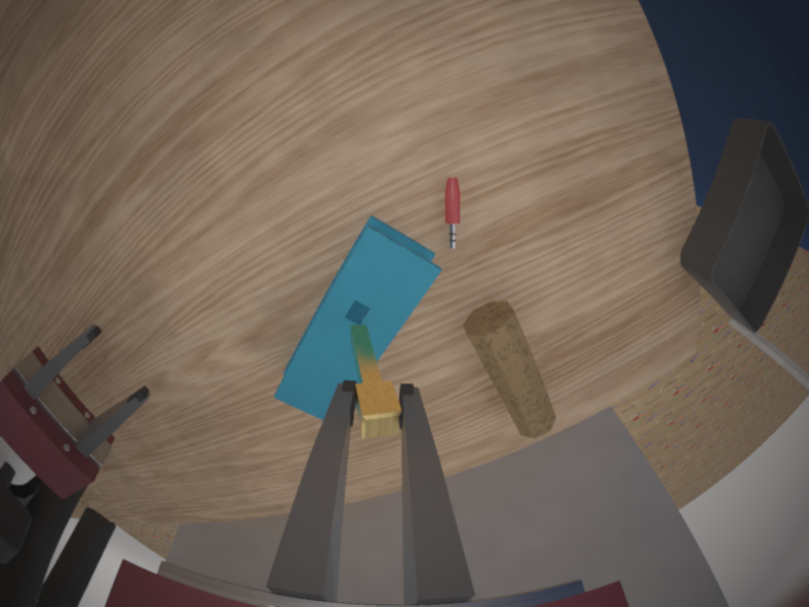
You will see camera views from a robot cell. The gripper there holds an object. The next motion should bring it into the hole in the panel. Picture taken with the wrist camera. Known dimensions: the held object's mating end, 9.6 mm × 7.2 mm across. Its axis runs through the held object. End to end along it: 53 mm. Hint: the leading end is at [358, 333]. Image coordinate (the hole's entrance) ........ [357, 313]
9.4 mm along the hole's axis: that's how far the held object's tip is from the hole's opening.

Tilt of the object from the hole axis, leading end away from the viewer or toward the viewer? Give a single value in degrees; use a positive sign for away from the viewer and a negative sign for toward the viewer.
-6
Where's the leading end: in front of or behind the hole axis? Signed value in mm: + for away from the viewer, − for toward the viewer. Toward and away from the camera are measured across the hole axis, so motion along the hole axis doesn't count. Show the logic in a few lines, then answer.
Leading end at [358, 333], hole at [357, 313]
Gap along the axis ≈ 9.4 mm
Pushed straight in, it lands at [359, 323]
Its miss has a component of 9.5 px away from the viewer
Scale that way ≈ 1.83 px/mm
Offset = 9.5 / 1.83 = 5.2 mm
So: 5.2
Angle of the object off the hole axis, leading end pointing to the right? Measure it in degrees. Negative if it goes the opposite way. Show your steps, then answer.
Leading end at [358, 333]
50 mm back along its center line: [379, 420]
If it were straight, that would be at [347, 409]
The difference has a component of 34.7 px to the right
At about 2.92 px/mm, that's 34.7 / 2.92 = 11.9 mm
Its back end leans asin(11.9 / 50) = 14° that way, so its leading end points to the left
So: -14
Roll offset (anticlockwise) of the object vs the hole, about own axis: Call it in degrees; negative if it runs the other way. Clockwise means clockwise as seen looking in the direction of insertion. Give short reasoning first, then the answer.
Across its leading end, its midline runs from [350, 333] to [365, 332]
Matched to the hole, that would run from [351, 330] to [364, 335]
So it's rolled about 27° anticlockwise
So: 27
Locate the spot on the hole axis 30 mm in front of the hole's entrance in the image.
[351, 347]
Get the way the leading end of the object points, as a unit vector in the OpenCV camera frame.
[-0.25, -0.54, 0.81]
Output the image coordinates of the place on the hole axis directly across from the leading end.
[355, 322]
